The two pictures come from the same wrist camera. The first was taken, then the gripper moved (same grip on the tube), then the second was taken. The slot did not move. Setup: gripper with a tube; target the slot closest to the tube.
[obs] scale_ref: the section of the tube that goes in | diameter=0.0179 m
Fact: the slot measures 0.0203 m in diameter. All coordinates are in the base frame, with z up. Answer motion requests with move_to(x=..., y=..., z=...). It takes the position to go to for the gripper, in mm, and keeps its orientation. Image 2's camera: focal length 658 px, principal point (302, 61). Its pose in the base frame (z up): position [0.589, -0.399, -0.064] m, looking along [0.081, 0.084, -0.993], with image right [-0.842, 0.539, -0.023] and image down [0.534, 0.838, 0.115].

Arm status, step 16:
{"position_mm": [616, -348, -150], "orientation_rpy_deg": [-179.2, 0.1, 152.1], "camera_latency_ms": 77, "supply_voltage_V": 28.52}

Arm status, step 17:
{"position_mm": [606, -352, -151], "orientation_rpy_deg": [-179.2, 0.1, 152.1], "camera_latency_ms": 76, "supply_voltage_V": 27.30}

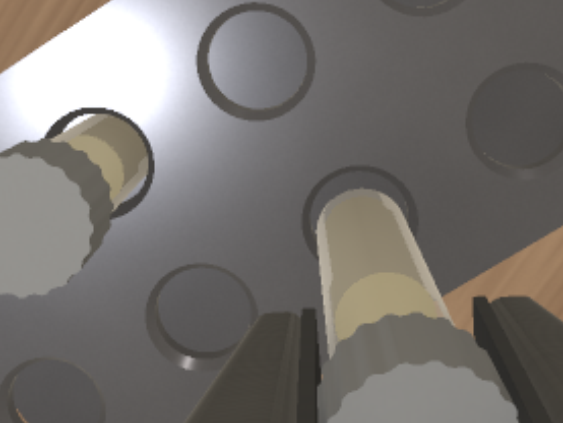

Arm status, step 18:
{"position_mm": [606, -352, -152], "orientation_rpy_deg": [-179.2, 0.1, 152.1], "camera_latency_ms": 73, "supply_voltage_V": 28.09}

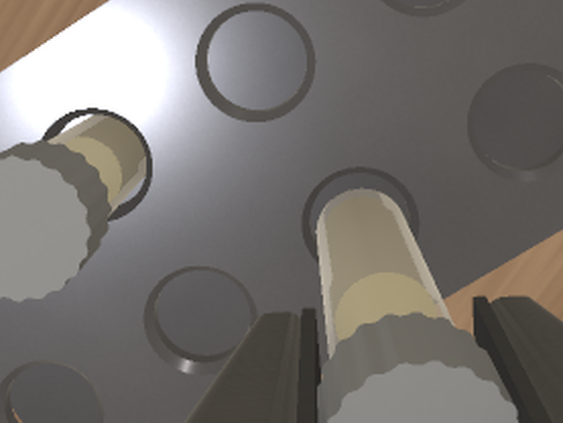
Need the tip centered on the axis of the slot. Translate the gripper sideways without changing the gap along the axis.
move_to(x=606, y=-353, z=-152)
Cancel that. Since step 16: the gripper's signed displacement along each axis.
[-10, -4, -2]
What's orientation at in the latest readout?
[-179.2, 0.1, 152.1]
